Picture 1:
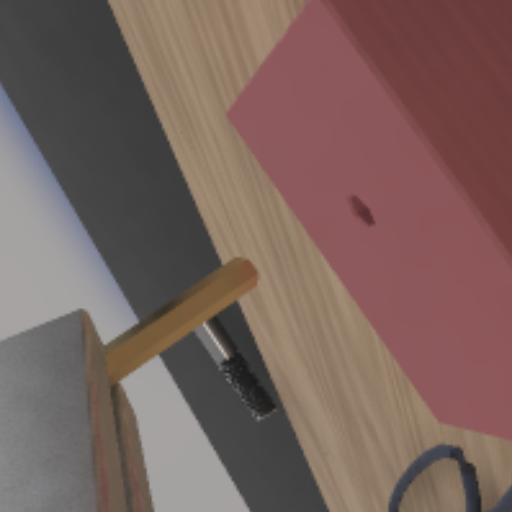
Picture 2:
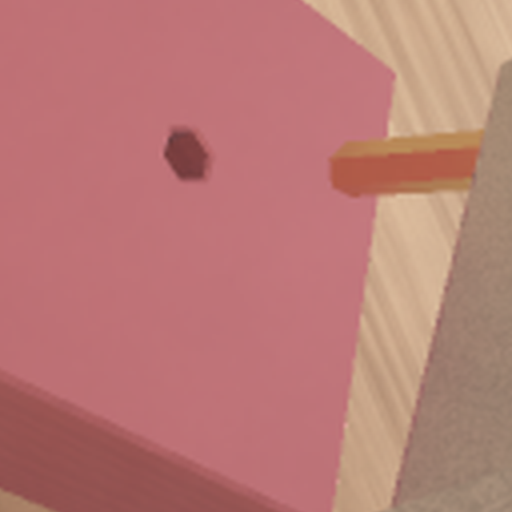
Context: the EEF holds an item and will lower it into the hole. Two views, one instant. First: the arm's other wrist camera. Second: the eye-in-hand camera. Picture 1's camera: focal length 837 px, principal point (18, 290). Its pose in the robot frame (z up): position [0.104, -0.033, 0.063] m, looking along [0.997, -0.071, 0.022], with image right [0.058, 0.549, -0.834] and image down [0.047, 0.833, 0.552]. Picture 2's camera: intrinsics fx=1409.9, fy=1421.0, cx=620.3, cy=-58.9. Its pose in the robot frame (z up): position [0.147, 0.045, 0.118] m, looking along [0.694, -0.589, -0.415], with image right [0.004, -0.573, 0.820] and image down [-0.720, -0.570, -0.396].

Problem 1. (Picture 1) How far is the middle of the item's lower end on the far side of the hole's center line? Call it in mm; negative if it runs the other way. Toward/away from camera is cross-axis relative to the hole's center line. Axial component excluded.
-8
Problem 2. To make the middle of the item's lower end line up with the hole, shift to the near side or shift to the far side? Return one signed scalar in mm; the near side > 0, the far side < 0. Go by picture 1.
-8
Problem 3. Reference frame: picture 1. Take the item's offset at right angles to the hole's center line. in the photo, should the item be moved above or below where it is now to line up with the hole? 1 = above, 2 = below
2
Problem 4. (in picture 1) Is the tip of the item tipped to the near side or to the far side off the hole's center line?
far side
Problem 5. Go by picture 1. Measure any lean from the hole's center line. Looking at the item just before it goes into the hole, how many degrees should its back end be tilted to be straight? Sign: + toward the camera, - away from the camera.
-18°
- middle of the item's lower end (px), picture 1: (248, 270)
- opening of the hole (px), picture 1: (361, 212)
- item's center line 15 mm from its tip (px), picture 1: (164, 327)
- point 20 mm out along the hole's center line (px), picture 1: (245, 287)
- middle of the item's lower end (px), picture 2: (346, 169)
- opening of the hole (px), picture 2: (189, 154)
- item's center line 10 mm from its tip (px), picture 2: (423, 164)
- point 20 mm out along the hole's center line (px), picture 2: (339, 81)
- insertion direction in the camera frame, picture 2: [-0.82, 0.40, 0.41]
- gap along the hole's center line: 20 mm
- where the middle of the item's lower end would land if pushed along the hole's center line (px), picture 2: (190, 239)
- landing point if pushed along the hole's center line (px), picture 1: (371, 188)
